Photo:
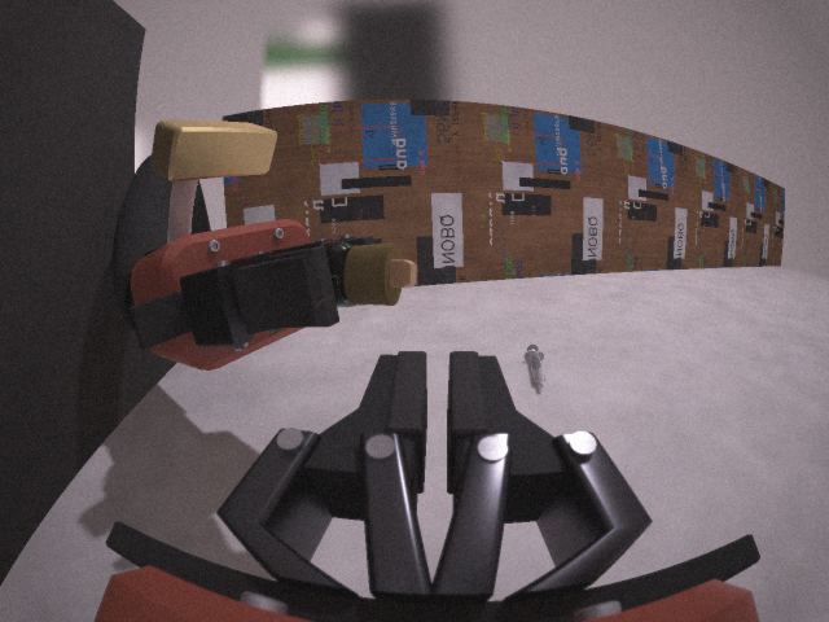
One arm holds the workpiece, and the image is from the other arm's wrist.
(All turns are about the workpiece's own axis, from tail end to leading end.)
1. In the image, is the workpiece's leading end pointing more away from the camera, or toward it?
toward
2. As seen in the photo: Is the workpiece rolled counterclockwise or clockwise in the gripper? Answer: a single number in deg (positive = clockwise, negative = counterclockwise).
17
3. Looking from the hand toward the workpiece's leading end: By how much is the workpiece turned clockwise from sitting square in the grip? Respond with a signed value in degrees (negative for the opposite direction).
-17
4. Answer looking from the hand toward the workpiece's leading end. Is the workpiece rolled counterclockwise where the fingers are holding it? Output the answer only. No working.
yes
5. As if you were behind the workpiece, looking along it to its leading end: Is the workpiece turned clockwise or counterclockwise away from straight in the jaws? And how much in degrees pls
counterclockwise, 17 deg
